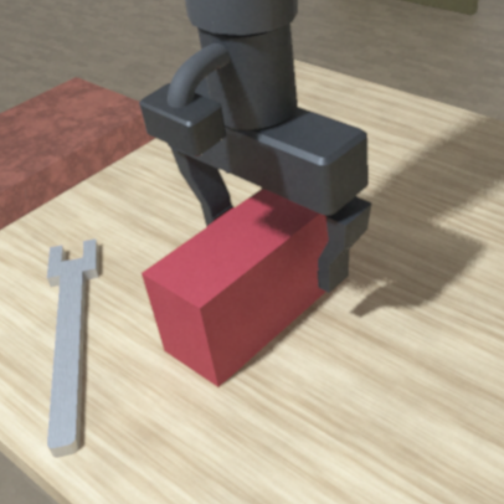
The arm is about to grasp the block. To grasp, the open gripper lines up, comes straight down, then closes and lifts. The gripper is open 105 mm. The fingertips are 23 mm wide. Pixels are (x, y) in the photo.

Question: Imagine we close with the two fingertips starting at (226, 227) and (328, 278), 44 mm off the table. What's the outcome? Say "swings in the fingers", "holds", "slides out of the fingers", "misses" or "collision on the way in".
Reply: holds
